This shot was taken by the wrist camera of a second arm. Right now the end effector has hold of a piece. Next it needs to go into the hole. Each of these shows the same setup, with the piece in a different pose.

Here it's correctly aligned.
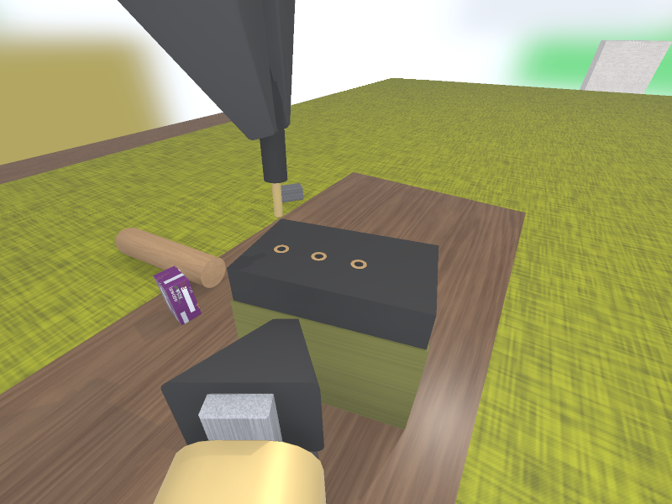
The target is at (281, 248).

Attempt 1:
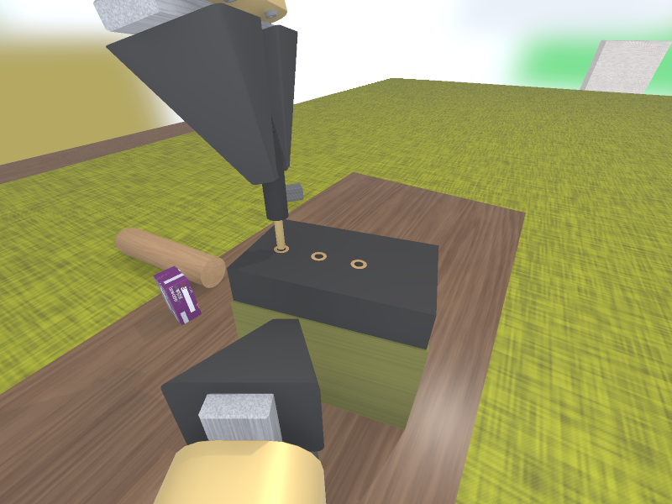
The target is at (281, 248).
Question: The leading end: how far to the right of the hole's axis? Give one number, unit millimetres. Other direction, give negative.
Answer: 0
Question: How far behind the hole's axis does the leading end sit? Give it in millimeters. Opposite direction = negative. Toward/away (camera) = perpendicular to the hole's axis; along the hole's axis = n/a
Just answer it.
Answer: 0
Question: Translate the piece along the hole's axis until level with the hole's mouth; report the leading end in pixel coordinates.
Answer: (281, 248)

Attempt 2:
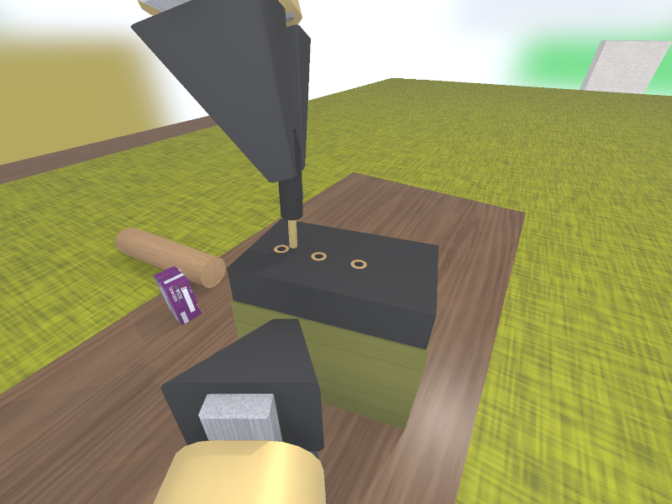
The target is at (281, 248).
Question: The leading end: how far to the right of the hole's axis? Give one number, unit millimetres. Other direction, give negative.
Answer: 6
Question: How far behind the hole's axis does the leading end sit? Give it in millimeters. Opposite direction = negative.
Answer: -2
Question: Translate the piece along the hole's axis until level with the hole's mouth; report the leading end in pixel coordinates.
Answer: (293, 250)

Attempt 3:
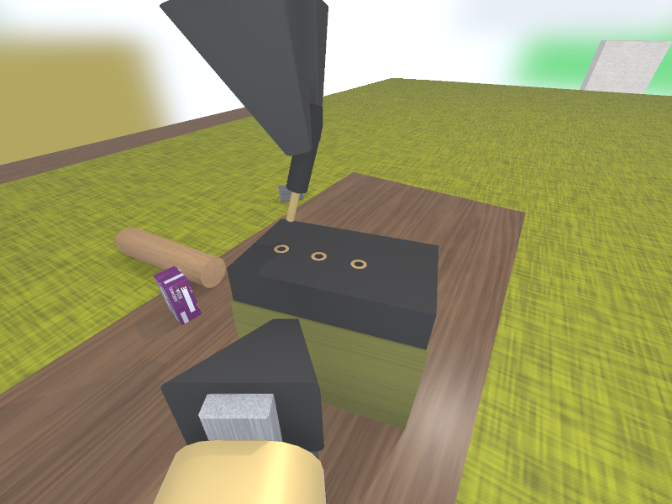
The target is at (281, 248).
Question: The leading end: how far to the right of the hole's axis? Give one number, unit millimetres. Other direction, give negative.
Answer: 5
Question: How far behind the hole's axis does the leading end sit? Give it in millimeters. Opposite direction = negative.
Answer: 8
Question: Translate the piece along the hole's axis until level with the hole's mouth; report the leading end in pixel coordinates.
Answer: (291, 240)

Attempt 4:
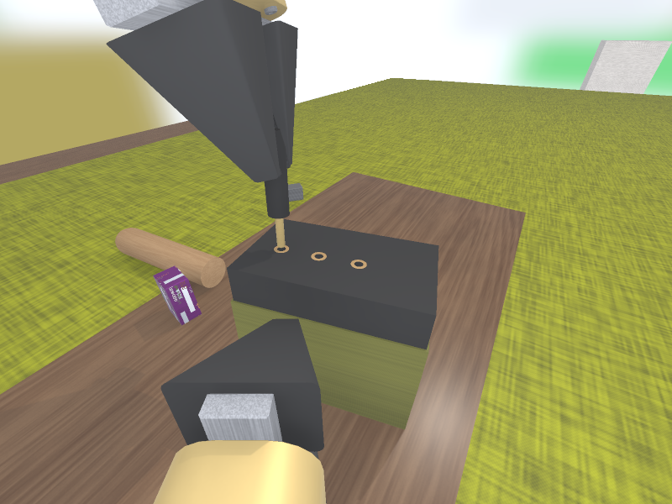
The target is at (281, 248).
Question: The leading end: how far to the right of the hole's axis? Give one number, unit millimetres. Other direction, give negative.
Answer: 0
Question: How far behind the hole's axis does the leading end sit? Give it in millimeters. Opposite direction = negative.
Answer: 0
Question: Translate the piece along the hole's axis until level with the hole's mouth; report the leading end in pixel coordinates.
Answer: (281, 248)

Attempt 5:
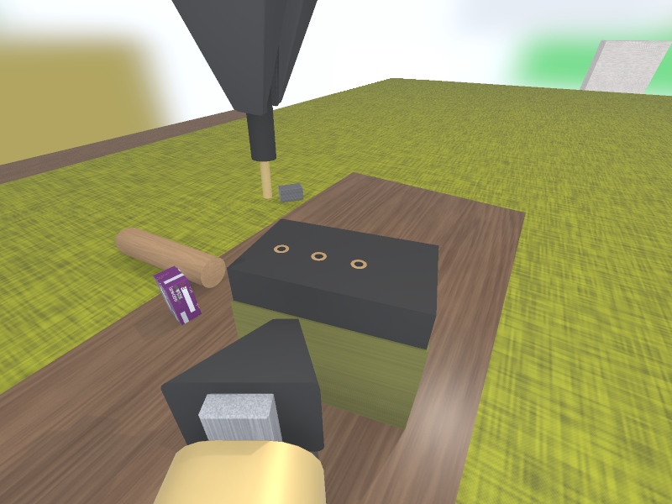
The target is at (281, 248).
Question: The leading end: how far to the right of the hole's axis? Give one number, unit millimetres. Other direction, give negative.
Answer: -4
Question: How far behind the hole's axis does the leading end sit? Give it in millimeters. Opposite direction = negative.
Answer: 0
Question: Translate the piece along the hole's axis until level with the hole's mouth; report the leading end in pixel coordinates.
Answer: (273, 249)

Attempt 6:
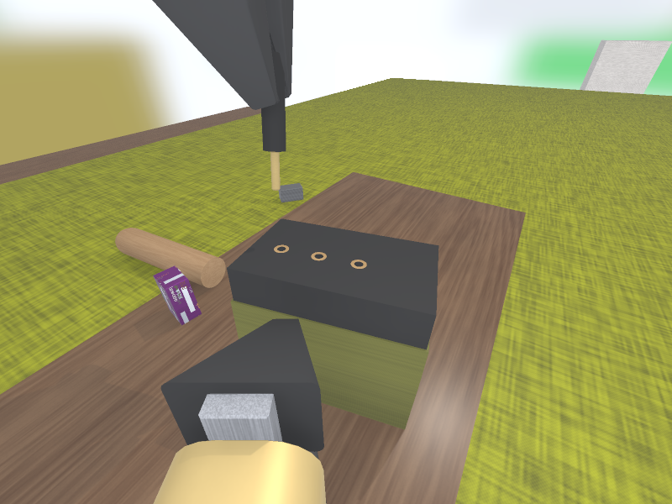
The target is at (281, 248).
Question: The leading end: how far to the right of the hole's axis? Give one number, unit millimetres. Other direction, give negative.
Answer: 0
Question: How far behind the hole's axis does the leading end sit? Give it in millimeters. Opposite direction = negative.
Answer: 8
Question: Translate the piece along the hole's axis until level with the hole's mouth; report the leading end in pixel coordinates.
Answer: (280, 240)

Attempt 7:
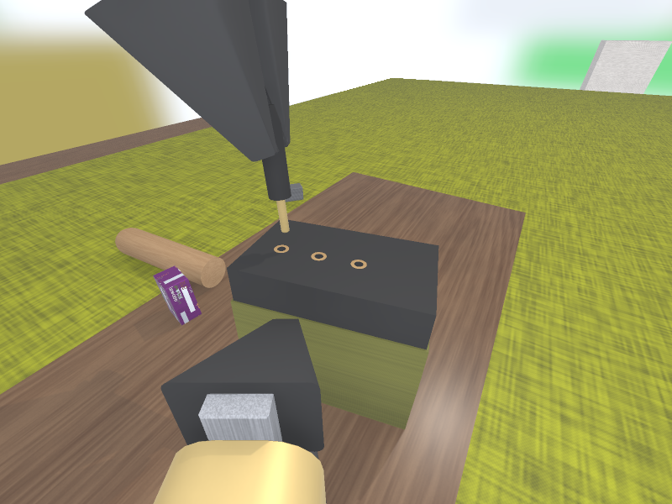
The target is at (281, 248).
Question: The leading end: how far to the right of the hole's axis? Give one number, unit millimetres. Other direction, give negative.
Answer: 3
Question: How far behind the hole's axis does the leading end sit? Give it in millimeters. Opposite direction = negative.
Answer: -1
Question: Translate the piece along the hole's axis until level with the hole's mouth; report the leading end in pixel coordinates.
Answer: (286, 249)
